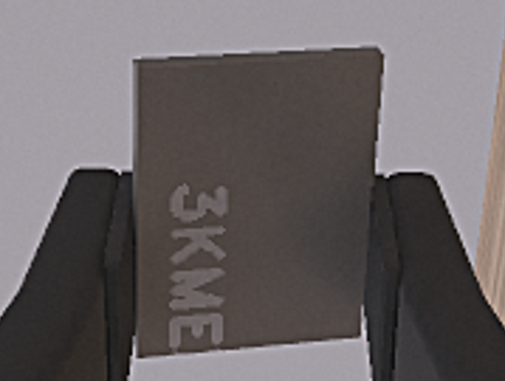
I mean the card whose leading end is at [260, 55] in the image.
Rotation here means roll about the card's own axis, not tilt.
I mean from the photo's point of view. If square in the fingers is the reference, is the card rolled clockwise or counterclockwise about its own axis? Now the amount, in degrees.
14 degrees counterclockwise
